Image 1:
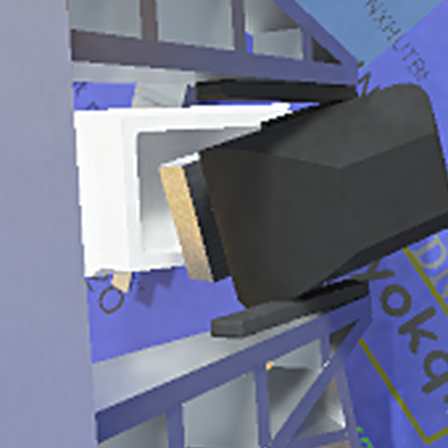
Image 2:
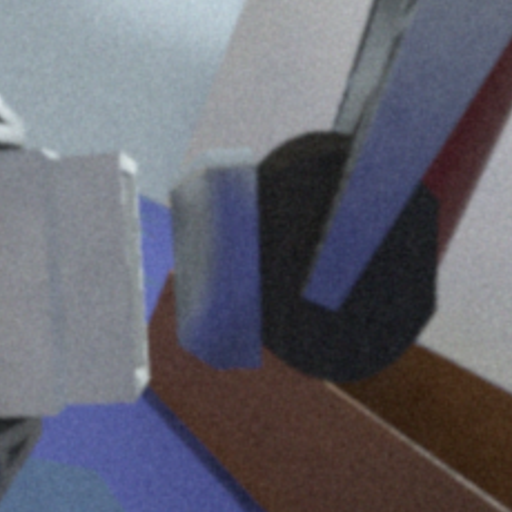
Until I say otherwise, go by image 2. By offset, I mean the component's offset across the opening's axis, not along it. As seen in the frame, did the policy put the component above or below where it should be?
Above

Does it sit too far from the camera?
No.
